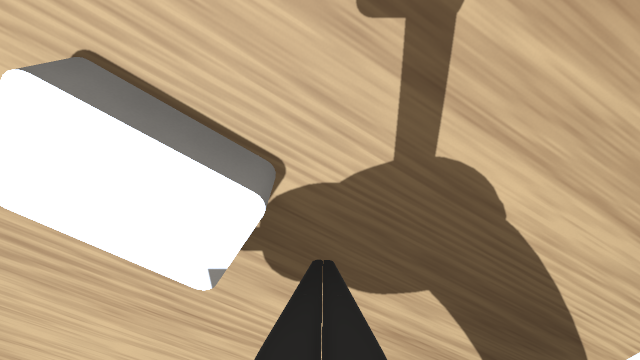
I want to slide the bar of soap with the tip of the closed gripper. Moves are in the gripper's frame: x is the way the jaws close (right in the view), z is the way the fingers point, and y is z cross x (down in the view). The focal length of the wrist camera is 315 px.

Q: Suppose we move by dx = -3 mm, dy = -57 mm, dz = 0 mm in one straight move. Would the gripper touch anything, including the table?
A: No

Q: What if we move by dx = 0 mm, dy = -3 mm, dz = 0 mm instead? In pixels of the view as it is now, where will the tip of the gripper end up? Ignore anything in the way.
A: [323, 258]
